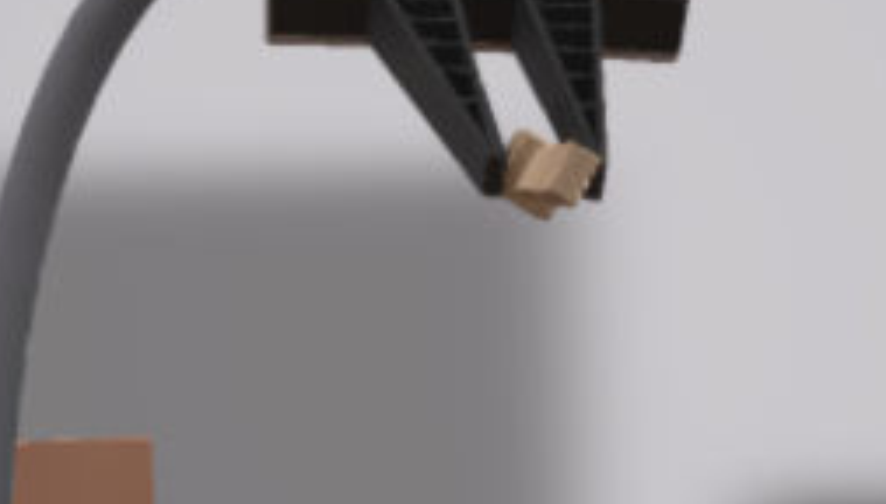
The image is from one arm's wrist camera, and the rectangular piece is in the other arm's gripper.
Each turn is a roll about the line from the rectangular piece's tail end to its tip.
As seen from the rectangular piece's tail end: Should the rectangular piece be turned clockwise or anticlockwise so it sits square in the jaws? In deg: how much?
Clockwise, 29°
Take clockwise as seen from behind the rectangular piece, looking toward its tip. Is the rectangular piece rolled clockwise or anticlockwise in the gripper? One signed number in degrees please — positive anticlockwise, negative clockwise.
29
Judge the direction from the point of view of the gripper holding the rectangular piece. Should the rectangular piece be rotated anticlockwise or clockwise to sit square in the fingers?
Clockwise
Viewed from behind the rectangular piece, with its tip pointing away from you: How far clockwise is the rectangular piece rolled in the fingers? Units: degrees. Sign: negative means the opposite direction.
-29
